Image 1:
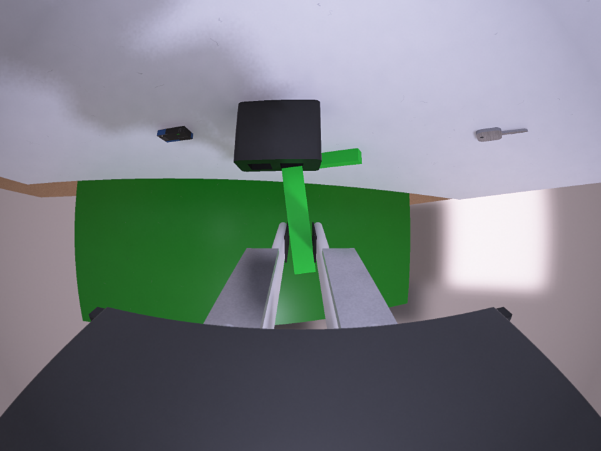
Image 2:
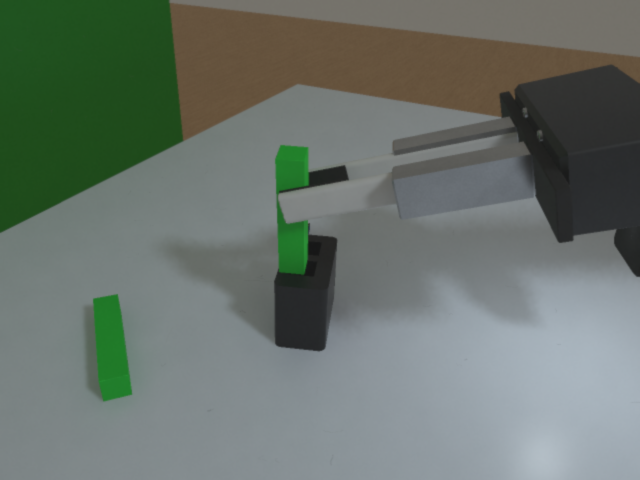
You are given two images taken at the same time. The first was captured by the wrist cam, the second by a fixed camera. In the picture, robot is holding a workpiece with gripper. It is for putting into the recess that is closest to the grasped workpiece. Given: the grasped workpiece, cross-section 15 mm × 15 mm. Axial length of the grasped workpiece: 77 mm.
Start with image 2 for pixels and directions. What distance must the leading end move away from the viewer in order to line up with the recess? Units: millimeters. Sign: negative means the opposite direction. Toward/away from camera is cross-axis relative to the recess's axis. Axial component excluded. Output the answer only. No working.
-0.7

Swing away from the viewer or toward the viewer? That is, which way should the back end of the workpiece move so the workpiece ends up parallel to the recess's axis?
Away

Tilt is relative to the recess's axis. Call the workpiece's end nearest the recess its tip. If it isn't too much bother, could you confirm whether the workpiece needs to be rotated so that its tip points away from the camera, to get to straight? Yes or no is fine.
No

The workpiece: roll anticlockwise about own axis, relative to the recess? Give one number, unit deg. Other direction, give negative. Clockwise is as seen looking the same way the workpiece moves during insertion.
0

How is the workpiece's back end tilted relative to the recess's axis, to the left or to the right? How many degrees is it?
Left, 1°
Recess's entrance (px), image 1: (291, 166)
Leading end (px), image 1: (292, 169)
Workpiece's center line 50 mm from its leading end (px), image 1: (300, 235)
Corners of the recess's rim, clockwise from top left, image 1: (279, 163), (303, 163), (302, 169), (281, 169)
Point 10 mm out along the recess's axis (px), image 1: (291, 179)
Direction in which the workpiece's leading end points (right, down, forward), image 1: [-0.12, -0.99, 0.03]
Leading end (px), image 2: (293, 265)
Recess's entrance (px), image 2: (302, 267)
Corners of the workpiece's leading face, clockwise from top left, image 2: (283, 256), (307, 258), (304, 274), (278, 272)
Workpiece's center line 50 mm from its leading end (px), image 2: (292, 195)
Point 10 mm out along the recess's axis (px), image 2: (302, 253)
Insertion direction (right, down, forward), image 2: [-0.03, 0.86, 0.51]
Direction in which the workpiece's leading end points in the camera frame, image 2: [-0.02, 0.79, 0.62]
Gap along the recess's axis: 1.1 mm
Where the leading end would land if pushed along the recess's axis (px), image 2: (293, 266)
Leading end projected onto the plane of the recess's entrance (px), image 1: (292, 168)
